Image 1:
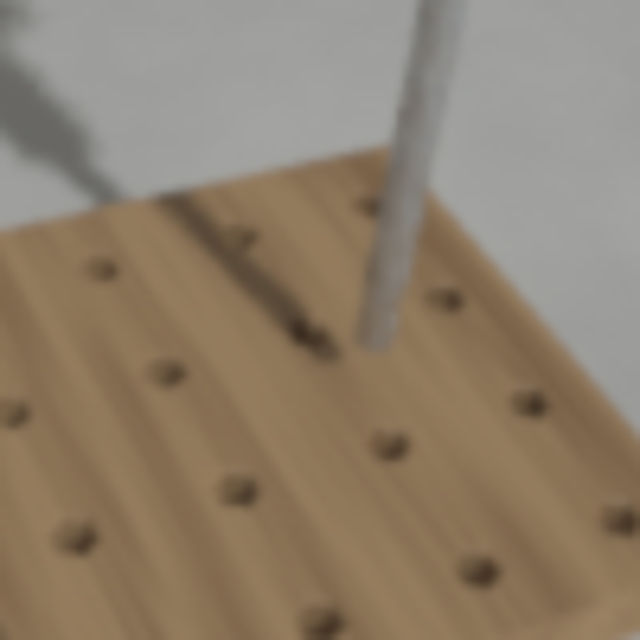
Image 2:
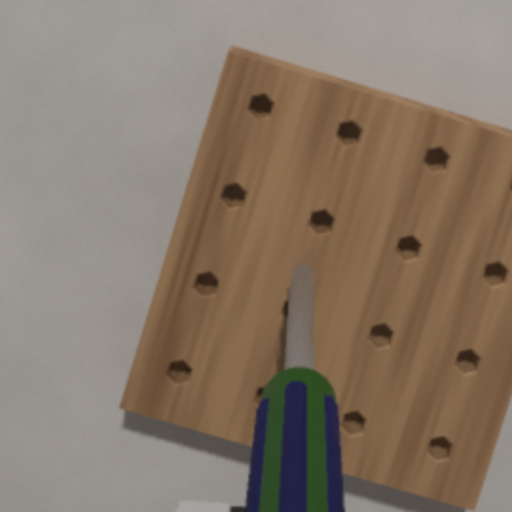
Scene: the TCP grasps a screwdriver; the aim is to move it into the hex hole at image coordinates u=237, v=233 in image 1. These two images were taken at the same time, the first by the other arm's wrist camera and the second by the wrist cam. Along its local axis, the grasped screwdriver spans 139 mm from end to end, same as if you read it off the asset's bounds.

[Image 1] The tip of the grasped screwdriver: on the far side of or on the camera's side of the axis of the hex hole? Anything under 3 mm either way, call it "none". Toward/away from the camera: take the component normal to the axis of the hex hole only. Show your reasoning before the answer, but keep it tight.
Image 1: tip at (372, 341), hex hole at (237, 233)
Image 2: tip at (301, 273), hex hole at (266, 398)
Let g be the gap along the axis, d the offset away from image 1's camera, and s the offset to the right in image 1
s ≈ 23.8 mm
In image 1 it looks -13.5 mm out along the axis: 0.78 g + 0.63 d - 0.03 s = -13.5
In image 2 it looks 6.4 mm across the axis (right is positive): -0.71 d - 0.7 s = 6.4
Solving: g = 9.8 mm, d = -32.5 mm
Final answer: Camera's side

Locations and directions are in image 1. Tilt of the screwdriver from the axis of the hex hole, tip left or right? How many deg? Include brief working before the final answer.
Tip at (372, 341)
50 mm back along its center line: (431, 63)
If it were straight, that would be at (427, 62)
The difference has a component of 3.6 px right
At about 7.6 px/mm, that's 3.6 / 7.6 = 0.5 mm
Its tail end leans asin(0.5 / 50) = 1° that way, so its tip points left
Final answer: Left, 1 deg

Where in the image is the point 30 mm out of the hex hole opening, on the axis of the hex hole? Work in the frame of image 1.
(255, 85)

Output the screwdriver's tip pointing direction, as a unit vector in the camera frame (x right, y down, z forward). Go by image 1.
[-0.05, 0.72, 0.69]

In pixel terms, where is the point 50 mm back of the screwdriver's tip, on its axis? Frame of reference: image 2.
(299, 360)

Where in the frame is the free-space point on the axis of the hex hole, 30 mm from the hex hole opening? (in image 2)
(260, 462)

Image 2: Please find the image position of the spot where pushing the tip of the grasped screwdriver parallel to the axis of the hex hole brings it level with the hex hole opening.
(302, 260)

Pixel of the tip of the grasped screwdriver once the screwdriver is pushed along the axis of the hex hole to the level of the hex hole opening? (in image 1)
(362, 388)
